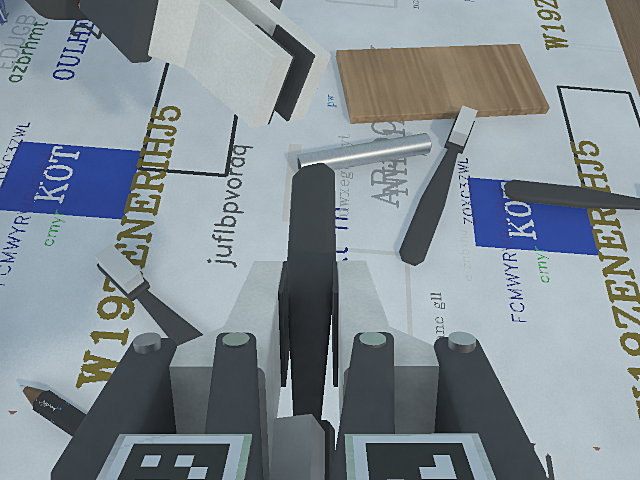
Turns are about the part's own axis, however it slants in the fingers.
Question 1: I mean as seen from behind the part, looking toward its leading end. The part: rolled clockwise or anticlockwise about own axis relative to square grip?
anticlockwise
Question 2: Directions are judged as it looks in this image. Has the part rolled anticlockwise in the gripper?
yes
